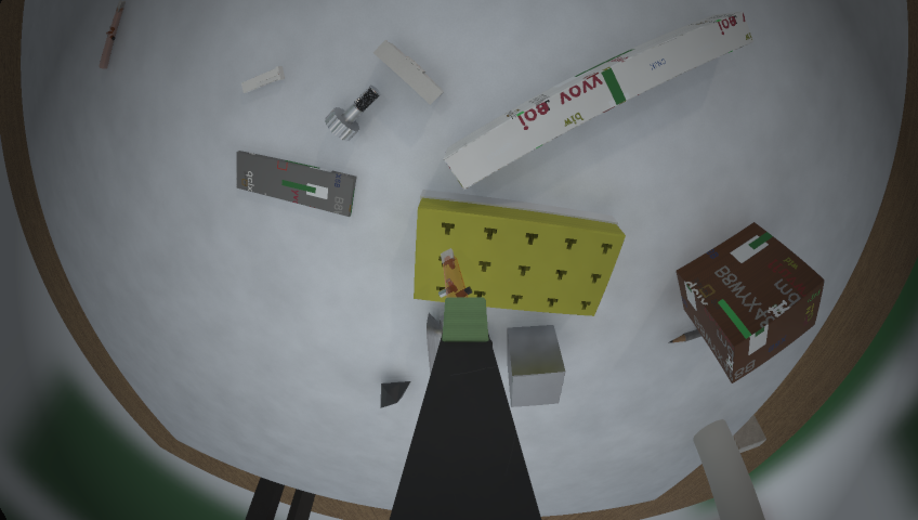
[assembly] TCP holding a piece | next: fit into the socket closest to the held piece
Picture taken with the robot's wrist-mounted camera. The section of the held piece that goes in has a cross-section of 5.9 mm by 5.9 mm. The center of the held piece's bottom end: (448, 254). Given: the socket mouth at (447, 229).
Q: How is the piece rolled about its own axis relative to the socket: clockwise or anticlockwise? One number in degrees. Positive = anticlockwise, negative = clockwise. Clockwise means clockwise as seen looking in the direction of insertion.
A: 35

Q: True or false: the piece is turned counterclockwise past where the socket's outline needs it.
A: True

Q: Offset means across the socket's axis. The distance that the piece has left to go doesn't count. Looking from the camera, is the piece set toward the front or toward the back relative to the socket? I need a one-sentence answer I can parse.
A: It is set toward the back.

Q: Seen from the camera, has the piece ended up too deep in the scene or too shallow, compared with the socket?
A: Too deep

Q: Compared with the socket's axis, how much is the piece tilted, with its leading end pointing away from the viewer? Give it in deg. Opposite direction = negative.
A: -1

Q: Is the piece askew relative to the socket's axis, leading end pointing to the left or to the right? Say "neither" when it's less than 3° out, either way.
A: Left

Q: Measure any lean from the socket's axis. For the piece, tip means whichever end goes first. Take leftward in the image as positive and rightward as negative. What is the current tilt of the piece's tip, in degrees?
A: 11°

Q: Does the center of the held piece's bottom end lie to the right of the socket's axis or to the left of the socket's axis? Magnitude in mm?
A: 2.4 mm right

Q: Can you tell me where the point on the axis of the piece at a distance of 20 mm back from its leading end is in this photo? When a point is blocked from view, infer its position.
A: (453, 278)

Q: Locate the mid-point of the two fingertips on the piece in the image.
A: (465, 326)

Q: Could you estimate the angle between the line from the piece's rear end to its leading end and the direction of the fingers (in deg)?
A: 9

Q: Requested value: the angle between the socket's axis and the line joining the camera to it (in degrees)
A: 26

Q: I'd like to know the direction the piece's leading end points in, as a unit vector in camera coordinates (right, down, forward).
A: [-0.15, -0.54, 0.83]

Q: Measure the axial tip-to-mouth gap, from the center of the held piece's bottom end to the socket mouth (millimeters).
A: 14.9

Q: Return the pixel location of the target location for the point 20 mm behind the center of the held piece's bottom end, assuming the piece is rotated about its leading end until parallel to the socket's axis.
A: (445, 276)

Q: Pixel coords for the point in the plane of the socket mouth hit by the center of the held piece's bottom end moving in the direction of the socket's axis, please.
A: (450, 240)
